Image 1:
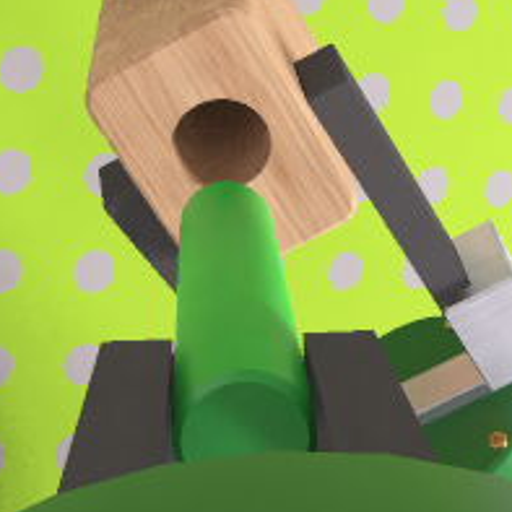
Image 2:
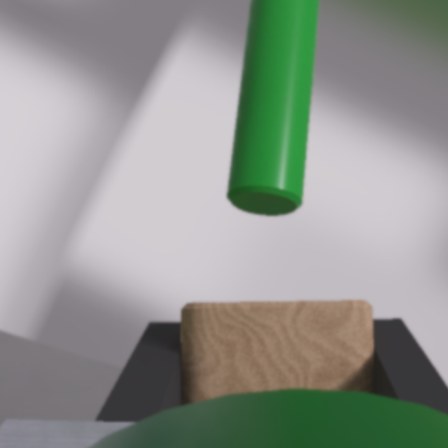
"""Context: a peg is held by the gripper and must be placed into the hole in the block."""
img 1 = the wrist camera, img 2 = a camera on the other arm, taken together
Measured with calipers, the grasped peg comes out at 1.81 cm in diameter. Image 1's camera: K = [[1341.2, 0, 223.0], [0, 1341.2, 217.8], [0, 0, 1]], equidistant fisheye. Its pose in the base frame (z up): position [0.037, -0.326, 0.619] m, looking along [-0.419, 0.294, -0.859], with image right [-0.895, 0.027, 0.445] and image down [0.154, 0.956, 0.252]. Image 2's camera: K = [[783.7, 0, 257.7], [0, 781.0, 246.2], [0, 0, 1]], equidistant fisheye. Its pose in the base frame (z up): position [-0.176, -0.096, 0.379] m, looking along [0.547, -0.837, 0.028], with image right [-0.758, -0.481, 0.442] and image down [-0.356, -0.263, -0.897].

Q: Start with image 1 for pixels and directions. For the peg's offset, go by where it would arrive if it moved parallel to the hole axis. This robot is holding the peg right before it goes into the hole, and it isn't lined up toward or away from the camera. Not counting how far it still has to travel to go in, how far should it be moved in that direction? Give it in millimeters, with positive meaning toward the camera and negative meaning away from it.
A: +6.5 mm
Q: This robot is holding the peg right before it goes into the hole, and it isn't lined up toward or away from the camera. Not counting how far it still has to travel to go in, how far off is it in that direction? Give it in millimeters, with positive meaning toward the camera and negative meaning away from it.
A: -6.5 mm
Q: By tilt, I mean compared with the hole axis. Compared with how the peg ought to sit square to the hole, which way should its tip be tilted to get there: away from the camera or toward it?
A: Toward it
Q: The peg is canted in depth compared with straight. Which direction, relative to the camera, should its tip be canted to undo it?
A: Toward the camera
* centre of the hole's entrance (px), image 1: (221, 145)
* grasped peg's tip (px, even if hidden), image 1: (226, 224)
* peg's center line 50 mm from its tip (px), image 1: (233, 304)
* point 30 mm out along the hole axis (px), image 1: (225, 210)
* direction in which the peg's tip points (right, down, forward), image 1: [-0.02, -0.25, 0.97]
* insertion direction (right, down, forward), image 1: [-0.03, -0.46, 0.89]
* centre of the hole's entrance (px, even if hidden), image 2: (277, 304)
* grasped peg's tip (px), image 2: (263, 204)
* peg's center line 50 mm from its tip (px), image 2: (282, 26)
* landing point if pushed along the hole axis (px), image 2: (265, 304)
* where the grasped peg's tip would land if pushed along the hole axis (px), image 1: (222, 172)
